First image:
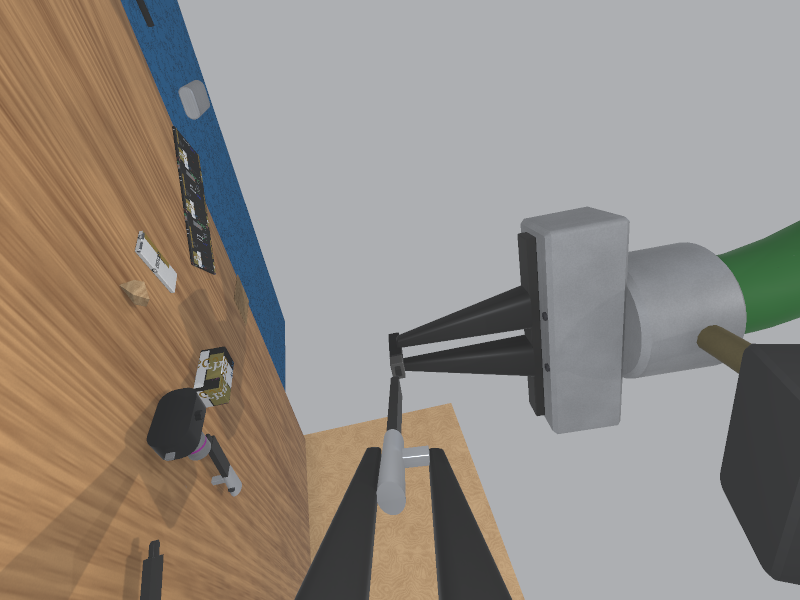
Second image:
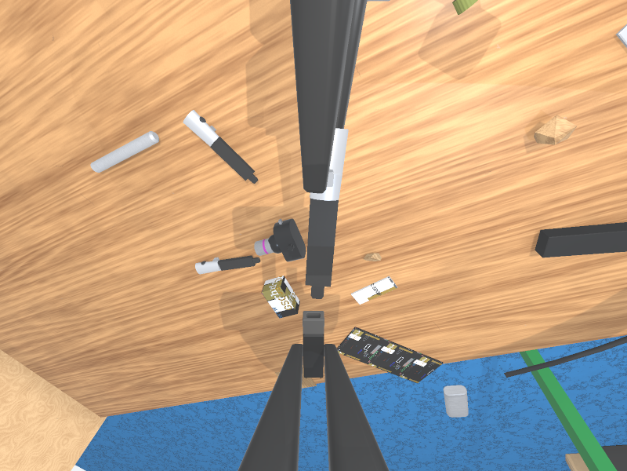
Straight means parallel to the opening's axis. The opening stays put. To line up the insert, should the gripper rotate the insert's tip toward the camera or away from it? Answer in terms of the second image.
Rotate the tip 4° away from the camera.

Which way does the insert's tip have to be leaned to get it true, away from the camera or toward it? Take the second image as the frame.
Away

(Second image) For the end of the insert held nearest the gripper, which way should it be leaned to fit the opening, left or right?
left

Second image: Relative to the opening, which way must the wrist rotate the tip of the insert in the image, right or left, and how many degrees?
Right, 3 degrees

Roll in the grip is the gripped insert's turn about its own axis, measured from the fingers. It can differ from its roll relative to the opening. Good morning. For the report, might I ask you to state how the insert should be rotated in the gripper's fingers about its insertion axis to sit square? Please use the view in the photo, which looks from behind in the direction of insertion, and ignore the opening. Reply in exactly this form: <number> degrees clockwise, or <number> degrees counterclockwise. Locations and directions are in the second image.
9 degrees clockwise

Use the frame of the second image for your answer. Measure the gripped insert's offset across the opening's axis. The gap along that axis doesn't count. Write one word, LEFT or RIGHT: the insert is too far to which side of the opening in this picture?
RIGHT
